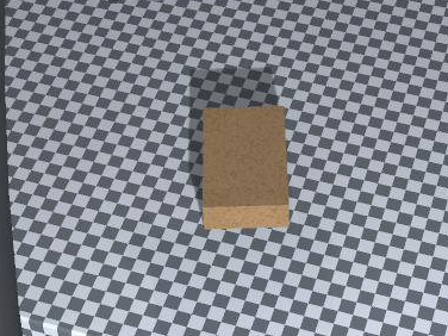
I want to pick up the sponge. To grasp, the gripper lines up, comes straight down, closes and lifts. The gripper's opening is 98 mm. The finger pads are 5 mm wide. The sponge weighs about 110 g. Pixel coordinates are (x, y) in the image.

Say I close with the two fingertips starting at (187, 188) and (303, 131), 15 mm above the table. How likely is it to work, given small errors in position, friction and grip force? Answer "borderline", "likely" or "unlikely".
likely
